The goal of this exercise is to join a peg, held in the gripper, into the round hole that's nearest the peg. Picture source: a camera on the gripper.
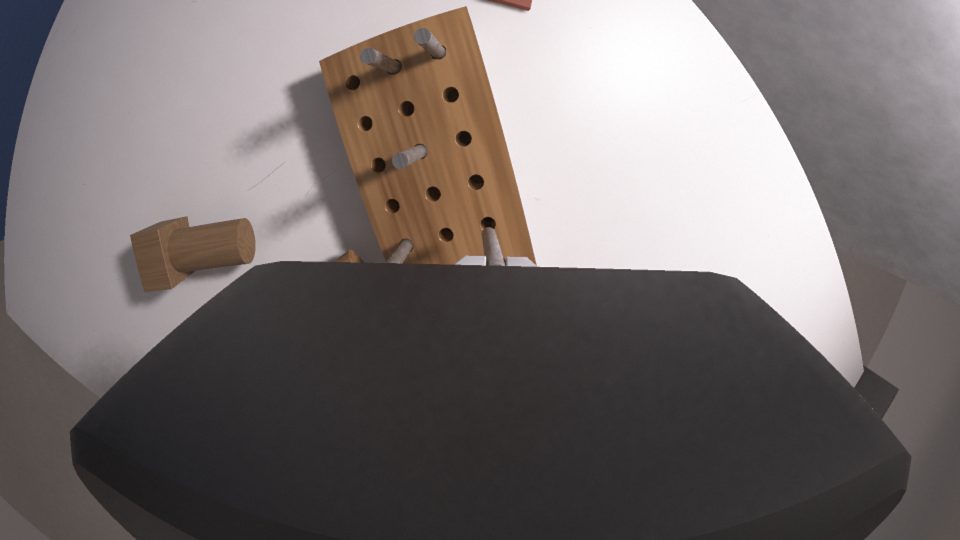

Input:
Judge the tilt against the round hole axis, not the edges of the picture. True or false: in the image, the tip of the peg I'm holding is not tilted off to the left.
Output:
False
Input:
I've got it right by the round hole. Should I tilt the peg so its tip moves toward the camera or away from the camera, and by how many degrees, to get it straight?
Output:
Tip toward the camera, 5°
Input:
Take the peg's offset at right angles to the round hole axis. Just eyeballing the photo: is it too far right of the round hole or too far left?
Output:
It's too far right.
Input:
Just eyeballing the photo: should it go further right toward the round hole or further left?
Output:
It should go further left.
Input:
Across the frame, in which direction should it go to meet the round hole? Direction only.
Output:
left
